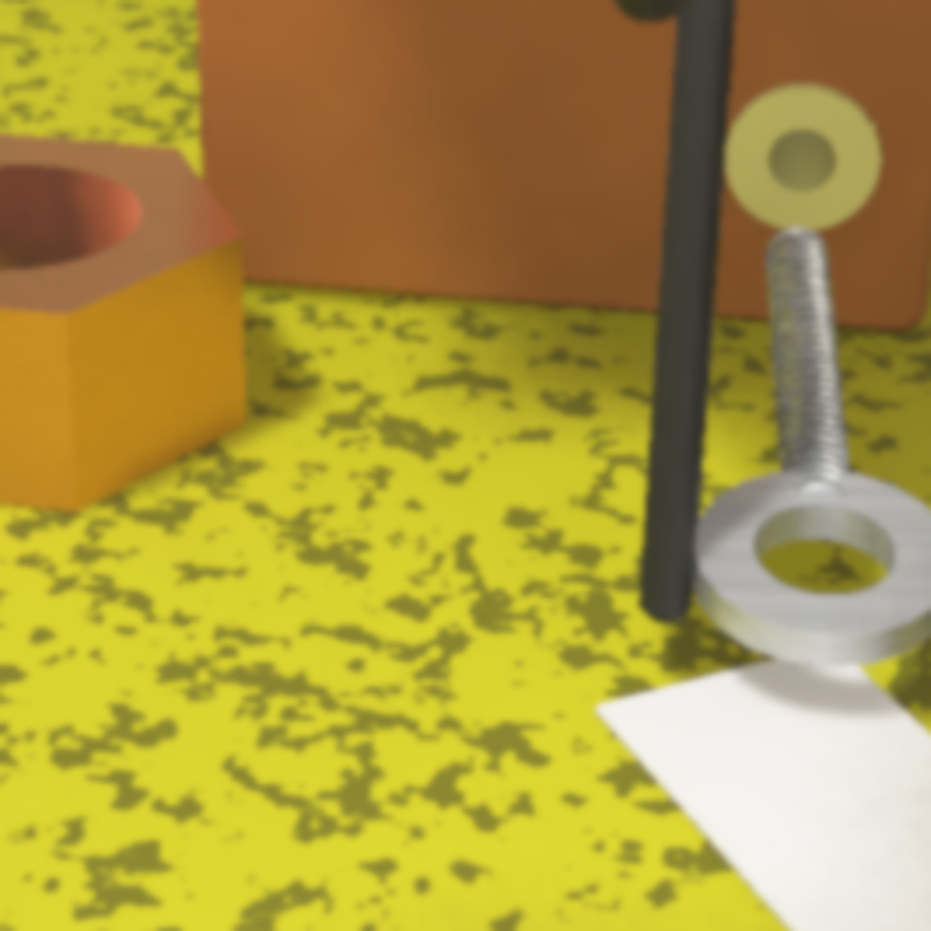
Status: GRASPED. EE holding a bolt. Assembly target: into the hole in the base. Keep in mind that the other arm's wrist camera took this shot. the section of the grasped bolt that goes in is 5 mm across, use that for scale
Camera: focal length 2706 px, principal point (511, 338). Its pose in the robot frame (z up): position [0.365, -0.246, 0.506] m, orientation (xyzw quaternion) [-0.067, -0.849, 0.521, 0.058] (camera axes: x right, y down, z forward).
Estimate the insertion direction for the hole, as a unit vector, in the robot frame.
[-0.29, -0.96, 0.00]
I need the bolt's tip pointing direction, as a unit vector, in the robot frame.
[-0.21, -0.97, 0.14]
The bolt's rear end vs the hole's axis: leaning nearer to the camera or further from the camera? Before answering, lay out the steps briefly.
Tip at (796, 251)
30 mm back along its center line: (815, 479)
If it were straight, that would be at (786, 428)
The difference has a component of 52.7 px further from the camera
At about 12.35 px/mm, that's 52.7 / 12.35 = 4.3 mm
Its rear end leans asin(4.3 / 30) = 8° that way, so its tip points nearer to the camera
=> further
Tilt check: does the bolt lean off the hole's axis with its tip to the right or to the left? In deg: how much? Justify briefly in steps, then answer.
Tip at (796, 251)
30 mm back along its center line: (815, 479)
If it were straight, that would be at (786, 428)
The difference has a component of 31.9 px to the right
At about 14.17 px/mm, that's 31.9 / 14.17 = 2.3 mm
Its rear end leans asin(2.3 / 30) = 4° that way, so its tip points to the left
=> left, 4 degrees
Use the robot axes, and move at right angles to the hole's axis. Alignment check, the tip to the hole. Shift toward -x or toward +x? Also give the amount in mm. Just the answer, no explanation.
0.0 mm
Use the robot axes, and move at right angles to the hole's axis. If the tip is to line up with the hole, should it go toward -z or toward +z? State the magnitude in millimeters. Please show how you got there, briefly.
Move to the right ≈ 0.1 mm, along [-0.96, 0.29, 0.03]
Move further from the camera ≈ -3.0 mm, along [-0.02, 0.01, -1.00]
z: 0.1 × 0.03 + -3.0 × -1.0 = 3.0 mm
=> +z, 3.0 mm
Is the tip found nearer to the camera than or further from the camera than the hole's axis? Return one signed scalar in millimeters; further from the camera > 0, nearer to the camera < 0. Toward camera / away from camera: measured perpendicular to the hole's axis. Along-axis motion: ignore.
3.0
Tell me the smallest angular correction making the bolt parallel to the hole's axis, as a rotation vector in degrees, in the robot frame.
[8, -2, -5]
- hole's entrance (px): (802, 160)
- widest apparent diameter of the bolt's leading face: 60 px
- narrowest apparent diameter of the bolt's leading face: 50 px
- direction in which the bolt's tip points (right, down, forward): [0.04, -0.57, 0.82]
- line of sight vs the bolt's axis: 33 degrees
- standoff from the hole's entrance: 11.7 mm
